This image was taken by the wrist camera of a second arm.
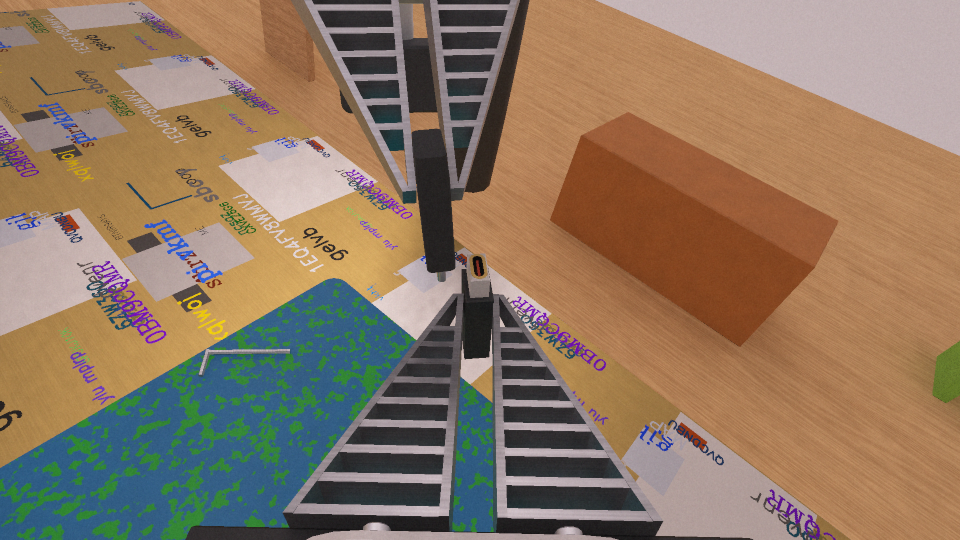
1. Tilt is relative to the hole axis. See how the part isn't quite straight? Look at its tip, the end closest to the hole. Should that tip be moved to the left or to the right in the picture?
Left
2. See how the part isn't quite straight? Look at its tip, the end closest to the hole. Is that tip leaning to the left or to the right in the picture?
Right
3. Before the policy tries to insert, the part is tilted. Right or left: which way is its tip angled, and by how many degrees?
Right, 3 degrees
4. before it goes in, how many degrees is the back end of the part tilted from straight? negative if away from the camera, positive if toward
-3°
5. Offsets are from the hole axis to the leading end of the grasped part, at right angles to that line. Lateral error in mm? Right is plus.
-11.3 mm
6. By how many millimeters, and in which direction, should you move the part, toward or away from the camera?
5.3 mm away from the camera
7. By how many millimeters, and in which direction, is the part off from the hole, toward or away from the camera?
5.3 mm toward the camera
